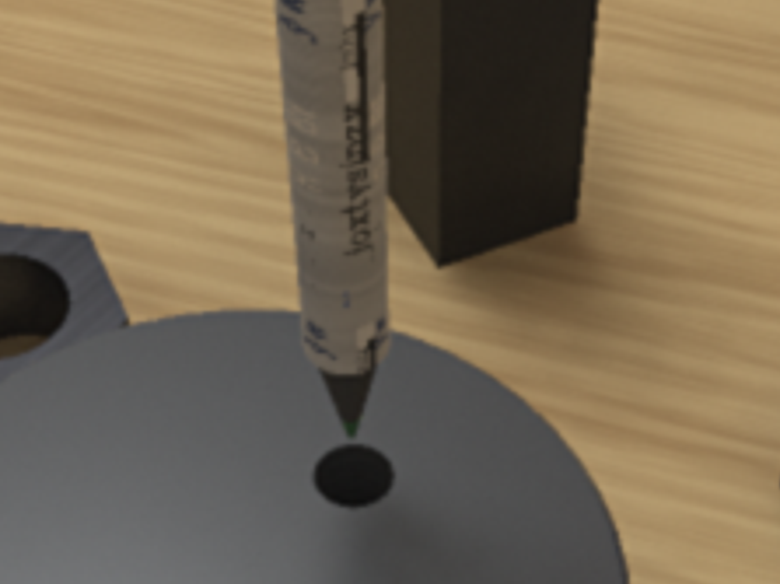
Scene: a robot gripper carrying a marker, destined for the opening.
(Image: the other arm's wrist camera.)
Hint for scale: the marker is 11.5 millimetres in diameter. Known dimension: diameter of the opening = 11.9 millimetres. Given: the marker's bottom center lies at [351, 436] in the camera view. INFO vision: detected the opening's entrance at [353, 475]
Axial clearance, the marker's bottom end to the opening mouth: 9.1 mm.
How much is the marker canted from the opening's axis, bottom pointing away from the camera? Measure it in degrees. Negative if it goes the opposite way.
0
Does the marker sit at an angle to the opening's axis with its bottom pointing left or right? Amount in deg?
0 degrees
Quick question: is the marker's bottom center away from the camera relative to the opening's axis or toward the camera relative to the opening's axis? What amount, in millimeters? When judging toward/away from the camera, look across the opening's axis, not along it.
0.0 mm
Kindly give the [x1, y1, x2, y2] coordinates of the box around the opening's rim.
[312, 444, 394, 508]
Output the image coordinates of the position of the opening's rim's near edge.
[355, 508]
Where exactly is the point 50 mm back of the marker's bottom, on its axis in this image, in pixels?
[337, 167]
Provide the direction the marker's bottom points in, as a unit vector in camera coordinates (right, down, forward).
[-0.05, 0.54, 0.84]
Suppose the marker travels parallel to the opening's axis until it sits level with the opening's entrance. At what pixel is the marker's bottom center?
[353, 475]
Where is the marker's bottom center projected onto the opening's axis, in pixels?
[351, 435]
